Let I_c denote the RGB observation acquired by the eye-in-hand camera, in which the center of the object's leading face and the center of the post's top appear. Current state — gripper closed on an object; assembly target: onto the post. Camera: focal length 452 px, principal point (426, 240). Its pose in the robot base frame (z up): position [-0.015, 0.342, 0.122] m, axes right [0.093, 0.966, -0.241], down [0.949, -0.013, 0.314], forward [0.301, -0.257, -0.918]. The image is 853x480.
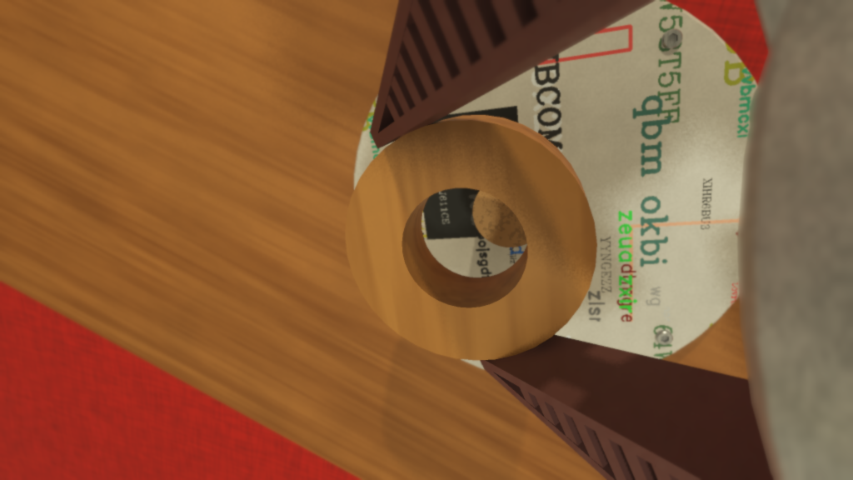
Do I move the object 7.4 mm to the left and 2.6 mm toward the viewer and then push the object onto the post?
Not yet. That move goes the wrong way. Shift the object 7.4 mm to the right and 2.6 mm toward the viewer. Then guide it straight on.
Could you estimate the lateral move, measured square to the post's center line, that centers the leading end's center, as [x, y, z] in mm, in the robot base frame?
[0.5, 7.8, 0.0]
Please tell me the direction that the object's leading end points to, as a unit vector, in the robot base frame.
[0.00, 0.00, -1.00]
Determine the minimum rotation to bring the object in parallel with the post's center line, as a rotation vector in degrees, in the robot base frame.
[0, 0, 0]
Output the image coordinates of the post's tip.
(509, 212)
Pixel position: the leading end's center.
(474, 227)
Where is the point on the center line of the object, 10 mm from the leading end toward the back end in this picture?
(468, 239)
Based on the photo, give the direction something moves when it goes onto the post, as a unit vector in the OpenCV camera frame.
[0.24, -0.31, 0.92]
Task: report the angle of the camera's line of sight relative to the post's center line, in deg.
16
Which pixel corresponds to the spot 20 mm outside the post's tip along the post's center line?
(503, 233)
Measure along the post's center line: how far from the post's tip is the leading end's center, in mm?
15.3 mm
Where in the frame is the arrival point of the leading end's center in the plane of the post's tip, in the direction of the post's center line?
(481, 211)
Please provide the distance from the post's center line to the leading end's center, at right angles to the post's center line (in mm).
7.8
